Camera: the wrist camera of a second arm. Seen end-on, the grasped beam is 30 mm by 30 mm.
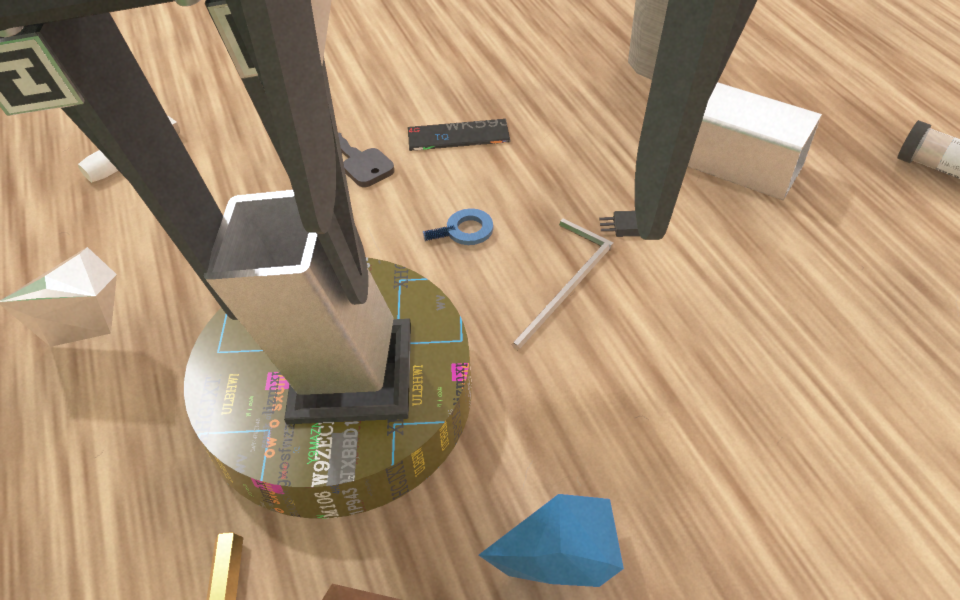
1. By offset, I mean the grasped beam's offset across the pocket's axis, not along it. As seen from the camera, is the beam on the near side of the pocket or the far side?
near
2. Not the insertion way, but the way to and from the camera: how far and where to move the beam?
2.4 mm farther from the camera
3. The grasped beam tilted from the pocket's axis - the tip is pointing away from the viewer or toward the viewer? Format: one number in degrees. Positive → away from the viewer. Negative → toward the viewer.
1
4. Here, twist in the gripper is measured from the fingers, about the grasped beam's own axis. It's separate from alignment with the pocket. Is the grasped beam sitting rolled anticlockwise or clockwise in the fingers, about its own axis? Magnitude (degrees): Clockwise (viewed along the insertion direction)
7° clockwise
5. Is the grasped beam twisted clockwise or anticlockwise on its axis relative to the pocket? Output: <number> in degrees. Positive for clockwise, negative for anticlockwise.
7
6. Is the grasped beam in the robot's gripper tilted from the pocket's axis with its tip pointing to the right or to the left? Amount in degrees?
11° right
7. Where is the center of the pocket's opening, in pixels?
(350, 365)
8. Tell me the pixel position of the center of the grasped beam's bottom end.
(345, 353)
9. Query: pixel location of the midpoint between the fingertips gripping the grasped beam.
(305, 297)
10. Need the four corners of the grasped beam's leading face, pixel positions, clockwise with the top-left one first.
(311, 318), (394, 313), (381, 391), (294, 394)
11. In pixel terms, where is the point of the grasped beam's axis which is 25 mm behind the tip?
(317, 310)
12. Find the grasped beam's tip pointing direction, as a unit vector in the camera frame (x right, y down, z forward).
[0.21, 0.58, 0.79]
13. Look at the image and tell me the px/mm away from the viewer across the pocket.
2.3
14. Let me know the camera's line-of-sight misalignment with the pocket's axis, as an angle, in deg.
37
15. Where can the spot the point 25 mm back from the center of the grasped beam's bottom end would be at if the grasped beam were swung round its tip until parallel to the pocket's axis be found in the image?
(332, 304)
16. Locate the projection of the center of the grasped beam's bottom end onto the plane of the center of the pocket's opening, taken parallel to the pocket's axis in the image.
(350, 371)
